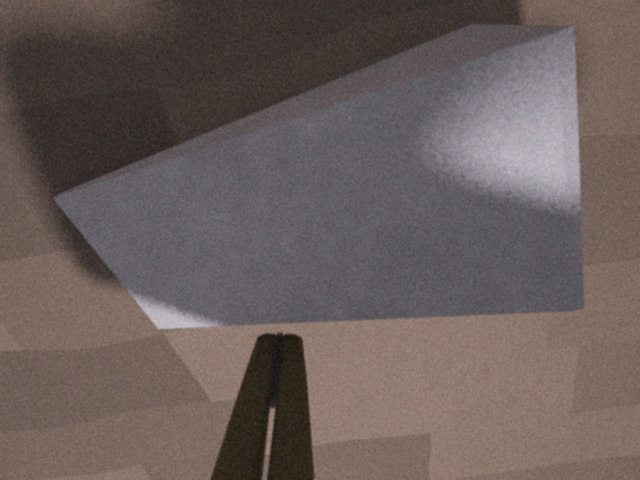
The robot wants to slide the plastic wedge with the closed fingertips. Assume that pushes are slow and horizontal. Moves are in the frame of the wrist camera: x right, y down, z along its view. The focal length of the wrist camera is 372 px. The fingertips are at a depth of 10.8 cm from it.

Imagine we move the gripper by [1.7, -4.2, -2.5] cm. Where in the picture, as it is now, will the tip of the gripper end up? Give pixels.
[345, 179]

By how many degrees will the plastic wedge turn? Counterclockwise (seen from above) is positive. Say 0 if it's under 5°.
-21

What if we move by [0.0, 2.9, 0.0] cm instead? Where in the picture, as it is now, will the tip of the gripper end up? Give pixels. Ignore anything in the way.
[280, 438]
